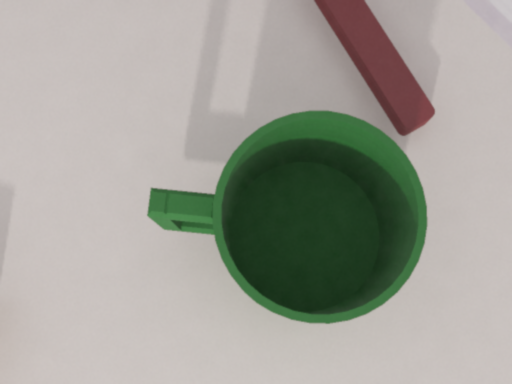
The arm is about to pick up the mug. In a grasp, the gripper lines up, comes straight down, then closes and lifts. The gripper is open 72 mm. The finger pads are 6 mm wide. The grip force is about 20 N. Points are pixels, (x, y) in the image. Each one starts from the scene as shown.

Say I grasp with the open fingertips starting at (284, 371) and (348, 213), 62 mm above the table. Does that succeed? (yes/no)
yes

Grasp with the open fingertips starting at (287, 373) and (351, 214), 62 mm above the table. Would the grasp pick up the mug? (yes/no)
yes

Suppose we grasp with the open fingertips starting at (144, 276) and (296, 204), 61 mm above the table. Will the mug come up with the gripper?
Yes

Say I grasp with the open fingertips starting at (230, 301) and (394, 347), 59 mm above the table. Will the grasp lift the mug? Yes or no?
No

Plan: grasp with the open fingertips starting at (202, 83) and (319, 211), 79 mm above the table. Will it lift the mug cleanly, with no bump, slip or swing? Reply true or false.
true

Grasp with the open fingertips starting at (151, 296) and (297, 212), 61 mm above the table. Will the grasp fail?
No.
